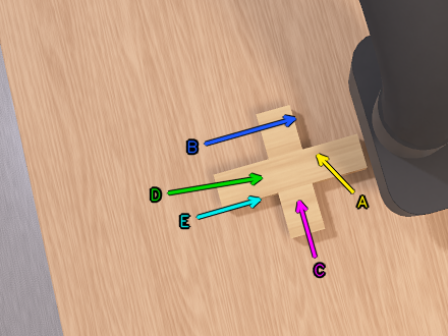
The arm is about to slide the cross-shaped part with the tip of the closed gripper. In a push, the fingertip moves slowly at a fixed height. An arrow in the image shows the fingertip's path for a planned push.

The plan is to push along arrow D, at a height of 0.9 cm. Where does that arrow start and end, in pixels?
From (169, 193) to (260, 177)

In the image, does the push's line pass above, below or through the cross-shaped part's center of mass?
Through it

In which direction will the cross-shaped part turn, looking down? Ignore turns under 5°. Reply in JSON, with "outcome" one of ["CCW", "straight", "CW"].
{"outcome": "straight"}
